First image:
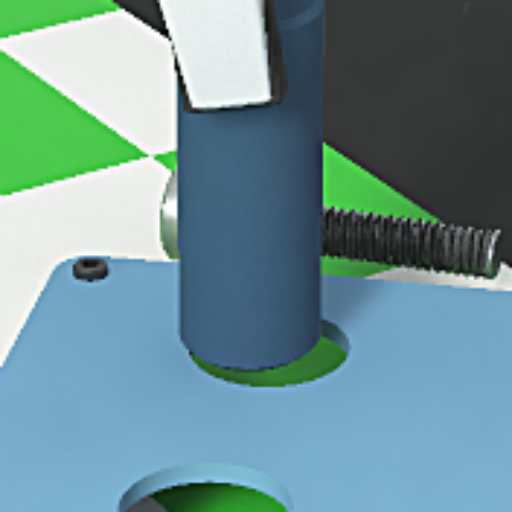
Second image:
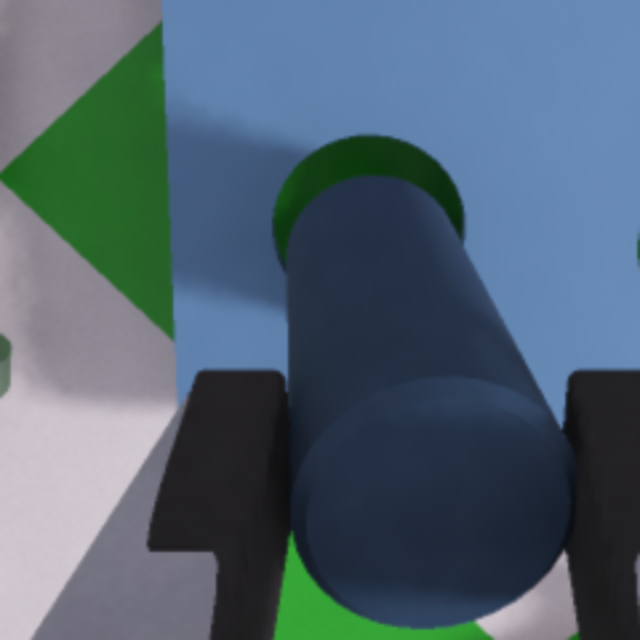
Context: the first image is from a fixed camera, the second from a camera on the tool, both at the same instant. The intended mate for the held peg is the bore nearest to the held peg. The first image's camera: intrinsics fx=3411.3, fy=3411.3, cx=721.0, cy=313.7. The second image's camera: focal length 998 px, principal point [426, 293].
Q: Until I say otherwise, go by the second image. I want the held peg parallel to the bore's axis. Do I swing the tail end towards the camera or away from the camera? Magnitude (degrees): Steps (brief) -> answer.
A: If it were straight, the held peg would be seen about 20° from end-on
It's seen about 19° from end-on
Its tail end leans 20 - 19 = 1° towards the camera, so its tip points away from the camera
Final answer: away, 1 degree
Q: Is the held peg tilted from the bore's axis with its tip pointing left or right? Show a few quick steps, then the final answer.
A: Tip at [372, 256]
50 mm back along its center line: [434, 495]
If it were straight, that would be at [395, 507]
The difference has a component of 39.9 px right
At about 14.84 px/mm, that's 39.9 / 14.84 = 2.7 mm
Its tail end leans asin(2.7 / 50) = 3° that way, so its tip points left
Final answer: left
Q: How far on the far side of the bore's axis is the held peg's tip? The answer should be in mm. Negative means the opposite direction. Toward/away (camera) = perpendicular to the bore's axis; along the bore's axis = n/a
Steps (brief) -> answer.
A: The second image: tip at [372, 256], bore at [369, 230]
The first image: tip at [250, 337], bore at [269, 347]
Let g be the gap along the axis, d the offset away from the second image's camera, and s the offset to the right in the second image
s ≈ 0.0 mm
In the second image it looks 3.0 mm out along the axis: 0.32 g + 0.95 d = 3.0
In the first image it looks 1.4 mm out along the axis: 0.87 g + 0.04 d - 0.49 s = 1.4
Solving: g = 1.5 mm, d = 2.7 mm
Final answer: 2.7
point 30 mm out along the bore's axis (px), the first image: [268, 152]
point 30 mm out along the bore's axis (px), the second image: [379, 339]
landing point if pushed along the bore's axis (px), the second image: [371, 251]
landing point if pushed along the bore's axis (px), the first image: [250, 346]
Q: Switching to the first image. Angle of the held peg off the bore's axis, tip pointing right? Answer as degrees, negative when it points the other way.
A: 0
